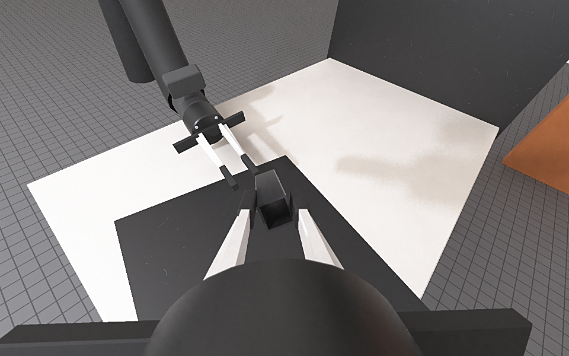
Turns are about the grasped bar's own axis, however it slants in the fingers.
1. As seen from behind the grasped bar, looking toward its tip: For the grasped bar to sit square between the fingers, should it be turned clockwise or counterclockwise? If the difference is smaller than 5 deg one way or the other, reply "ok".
clockwise
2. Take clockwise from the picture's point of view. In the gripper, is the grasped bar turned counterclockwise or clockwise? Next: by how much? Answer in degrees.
counterclockwise, 19.7 deg
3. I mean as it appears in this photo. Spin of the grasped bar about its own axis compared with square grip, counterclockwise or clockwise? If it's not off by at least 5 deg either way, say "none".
counterclockwise
